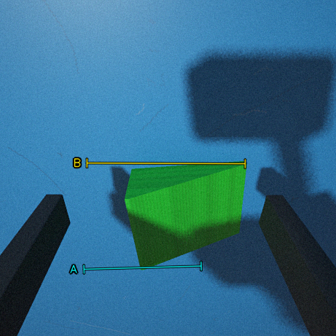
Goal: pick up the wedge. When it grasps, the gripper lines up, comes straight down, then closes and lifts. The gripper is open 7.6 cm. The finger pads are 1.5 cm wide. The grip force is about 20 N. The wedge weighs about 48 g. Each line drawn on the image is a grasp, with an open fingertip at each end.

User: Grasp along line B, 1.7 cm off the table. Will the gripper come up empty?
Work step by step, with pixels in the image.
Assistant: Open fingertips: [86, 163] and [245, 163]
Way in: clear.
Between the pads: nothing. They close 0.5 cm to the side of it.
Answer: Yes.
